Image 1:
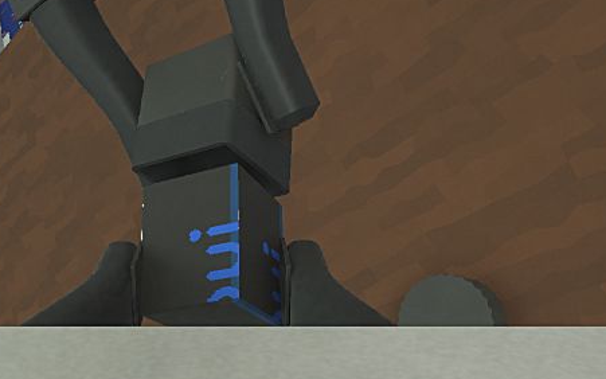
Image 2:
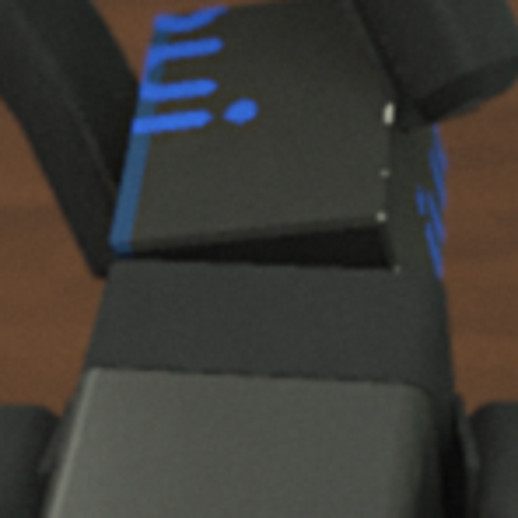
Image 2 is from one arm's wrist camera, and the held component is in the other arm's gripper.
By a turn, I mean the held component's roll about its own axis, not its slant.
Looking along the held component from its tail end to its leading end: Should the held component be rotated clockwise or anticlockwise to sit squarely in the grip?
clockwise
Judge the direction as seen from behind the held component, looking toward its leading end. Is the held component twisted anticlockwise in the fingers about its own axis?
yes
